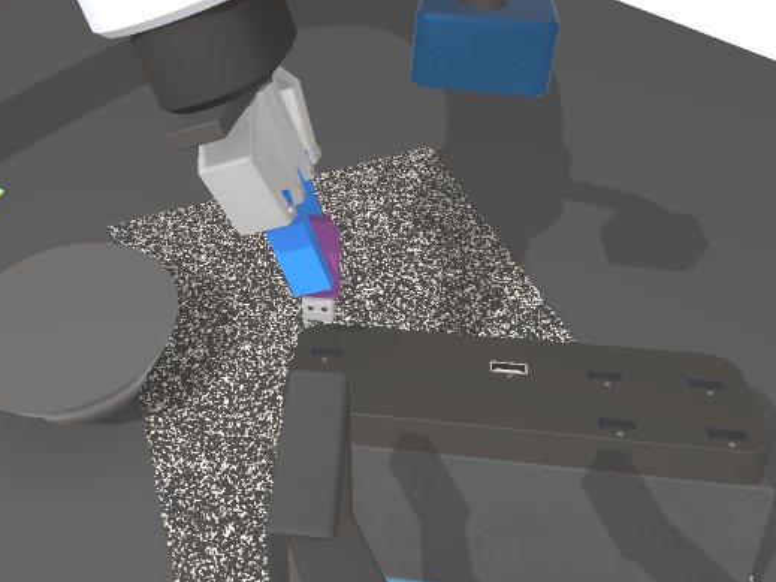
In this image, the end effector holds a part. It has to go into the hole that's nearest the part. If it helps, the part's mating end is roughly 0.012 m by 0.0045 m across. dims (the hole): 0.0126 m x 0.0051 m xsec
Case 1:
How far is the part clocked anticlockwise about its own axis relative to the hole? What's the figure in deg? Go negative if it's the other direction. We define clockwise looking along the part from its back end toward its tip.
-0.8

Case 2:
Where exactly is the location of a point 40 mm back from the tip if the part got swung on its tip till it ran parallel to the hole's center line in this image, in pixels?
[317, 226]

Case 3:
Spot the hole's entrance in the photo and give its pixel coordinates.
[326, 352]

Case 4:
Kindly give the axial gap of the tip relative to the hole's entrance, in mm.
15 mm

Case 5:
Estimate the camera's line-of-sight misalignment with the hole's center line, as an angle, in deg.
55.1°

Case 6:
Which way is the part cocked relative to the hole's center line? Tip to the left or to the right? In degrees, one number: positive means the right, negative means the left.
+0.5

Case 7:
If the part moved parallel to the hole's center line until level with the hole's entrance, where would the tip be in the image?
[319, 349]

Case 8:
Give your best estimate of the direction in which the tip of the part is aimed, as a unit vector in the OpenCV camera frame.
[0.03, 0.88, 0.48]

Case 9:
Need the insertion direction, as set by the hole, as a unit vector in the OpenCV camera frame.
[0.03, 0.90, 0.43]

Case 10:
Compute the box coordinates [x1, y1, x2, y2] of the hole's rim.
[309, 347, 343, 357]

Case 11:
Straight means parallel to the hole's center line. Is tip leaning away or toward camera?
away

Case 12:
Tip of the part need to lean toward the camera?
Yes

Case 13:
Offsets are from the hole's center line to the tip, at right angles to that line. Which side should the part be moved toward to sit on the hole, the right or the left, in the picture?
right

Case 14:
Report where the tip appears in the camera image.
[318, 317]

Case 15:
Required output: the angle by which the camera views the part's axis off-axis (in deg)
54.6°

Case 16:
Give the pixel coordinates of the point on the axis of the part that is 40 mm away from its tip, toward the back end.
[316, 228]

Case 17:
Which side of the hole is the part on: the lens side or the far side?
the far side

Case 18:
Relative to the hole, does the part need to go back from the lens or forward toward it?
Forward toward the lens, 2 mm.

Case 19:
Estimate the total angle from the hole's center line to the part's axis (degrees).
2.9°
